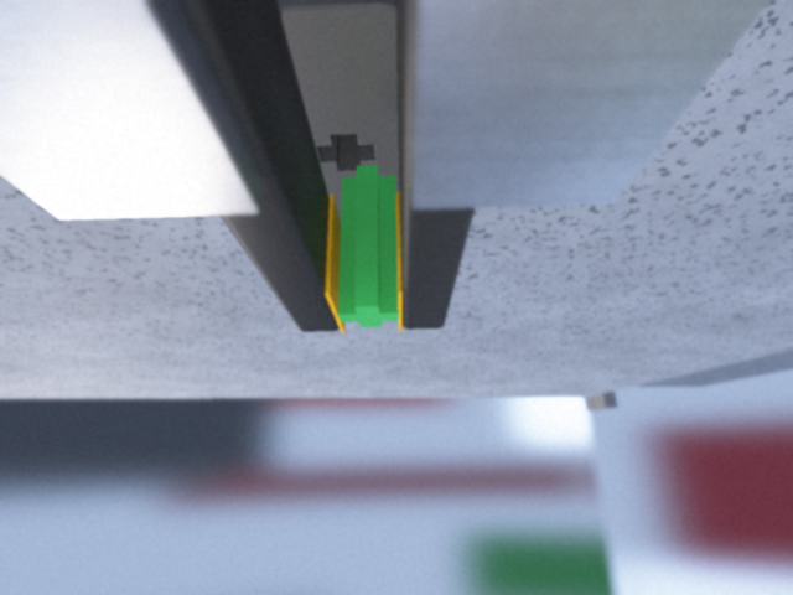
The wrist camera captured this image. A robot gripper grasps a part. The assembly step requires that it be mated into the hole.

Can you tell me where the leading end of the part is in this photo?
(369, 182)
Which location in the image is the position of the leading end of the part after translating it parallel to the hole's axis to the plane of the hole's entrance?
(369, 147)
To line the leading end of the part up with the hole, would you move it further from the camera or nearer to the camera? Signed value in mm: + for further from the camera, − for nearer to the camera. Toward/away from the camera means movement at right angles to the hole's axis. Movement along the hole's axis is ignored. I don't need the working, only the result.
2.6
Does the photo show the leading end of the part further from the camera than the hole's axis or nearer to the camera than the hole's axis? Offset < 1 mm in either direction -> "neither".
Nearer
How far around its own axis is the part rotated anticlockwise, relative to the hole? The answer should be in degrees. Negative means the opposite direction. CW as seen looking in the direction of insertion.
0
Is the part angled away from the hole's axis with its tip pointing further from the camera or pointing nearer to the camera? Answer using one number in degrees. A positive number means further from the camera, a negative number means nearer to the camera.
2
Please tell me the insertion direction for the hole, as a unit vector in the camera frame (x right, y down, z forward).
[-0.02, -0.94, 0.35]
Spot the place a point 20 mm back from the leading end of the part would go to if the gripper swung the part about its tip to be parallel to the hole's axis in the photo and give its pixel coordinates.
(369, 269)
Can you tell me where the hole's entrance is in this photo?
(347, 154)
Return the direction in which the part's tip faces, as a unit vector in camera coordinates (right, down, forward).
[-0.02, -0.92, 0.39]
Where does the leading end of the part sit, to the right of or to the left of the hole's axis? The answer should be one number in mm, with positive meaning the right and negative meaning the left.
4.9
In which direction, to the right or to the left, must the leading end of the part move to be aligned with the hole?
Left
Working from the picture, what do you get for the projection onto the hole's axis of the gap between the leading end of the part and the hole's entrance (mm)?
9.0
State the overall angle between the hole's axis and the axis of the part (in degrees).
2
